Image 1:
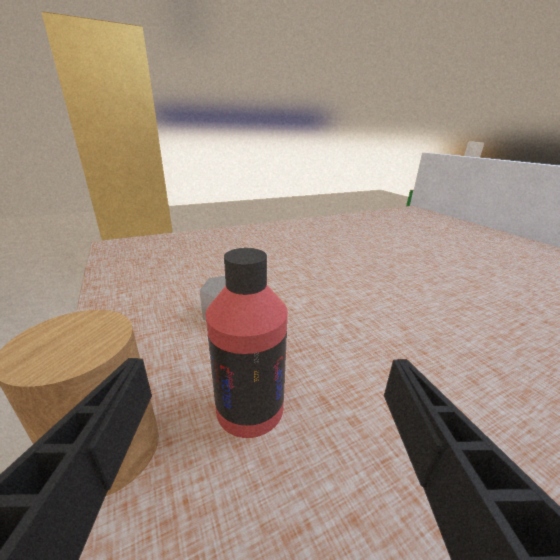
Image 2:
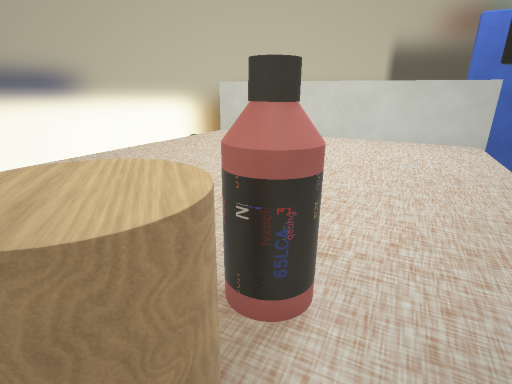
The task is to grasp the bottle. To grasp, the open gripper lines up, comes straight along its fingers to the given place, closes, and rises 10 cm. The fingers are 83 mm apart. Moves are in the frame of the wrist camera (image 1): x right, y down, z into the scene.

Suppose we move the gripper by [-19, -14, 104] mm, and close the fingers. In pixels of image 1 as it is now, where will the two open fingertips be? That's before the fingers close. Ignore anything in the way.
[187, 307] and [306, 308]

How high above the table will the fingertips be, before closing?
106 mm

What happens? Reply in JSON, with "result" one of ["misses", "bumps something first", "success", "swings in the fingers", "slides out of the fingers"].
{"result": "success"}

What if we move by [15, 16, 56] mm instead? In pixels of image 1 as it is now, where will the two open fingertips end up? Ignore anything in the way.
[223, 372] and [378, 373]

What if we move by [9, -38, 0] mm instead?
[175, 267] and [414, 270]

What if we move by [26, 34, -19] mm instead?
[212, 524] and [504, 520]

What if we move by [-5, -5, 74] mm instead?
[195, 327] and [334, 328]
